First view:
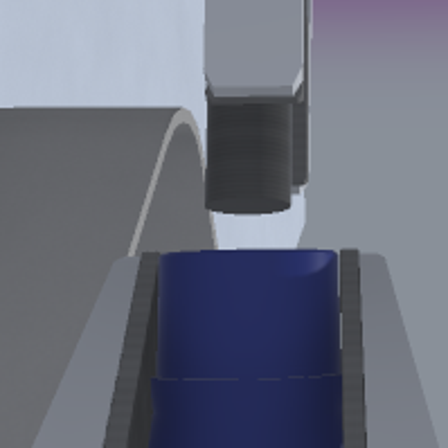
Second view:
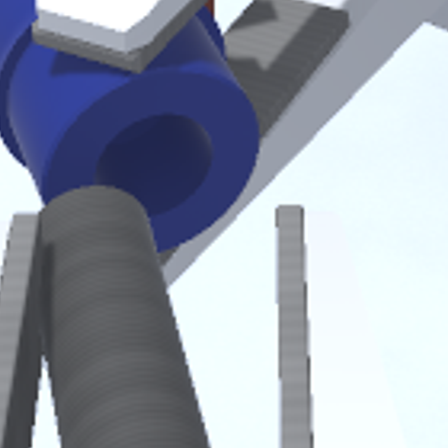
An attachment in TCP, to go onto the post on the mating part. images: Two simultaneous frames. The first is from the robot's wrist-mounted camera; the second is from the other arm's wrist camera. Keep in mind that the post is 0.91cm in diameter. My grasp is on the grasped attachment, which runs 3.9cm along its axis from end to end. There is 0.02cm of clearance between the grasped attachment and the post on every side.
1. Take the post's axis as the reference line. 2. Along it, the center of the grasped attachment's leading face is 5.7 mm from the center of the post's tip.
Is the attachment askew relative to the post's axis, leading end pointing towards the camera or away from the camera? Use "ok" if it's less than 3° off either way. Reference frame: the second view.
ok
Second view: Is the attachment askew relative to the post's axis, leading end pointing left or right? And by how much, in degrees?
Right, 7°
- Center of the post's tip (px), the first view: (247, 206)
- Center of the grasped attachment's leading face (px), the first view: (249, 252)
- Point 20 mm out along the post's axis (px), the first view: (245, 412)
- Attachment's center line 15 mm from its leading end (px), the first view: (249, 417)
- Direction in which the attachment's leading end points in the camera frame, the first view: [-0.02, -0.95, 0.30]
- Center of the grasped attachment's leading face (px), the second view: (154, 166)
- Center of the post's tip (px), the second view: (87, 236)
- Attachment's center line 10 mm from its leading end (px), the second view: (116, 92)
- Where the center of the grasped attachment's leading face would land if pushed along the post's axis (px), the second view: (168, 215)
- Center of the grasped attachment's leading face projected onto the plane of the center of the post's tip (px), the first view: (249, 194)
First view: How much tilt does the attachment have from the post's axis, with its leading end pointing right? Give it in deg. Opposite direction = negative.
-1
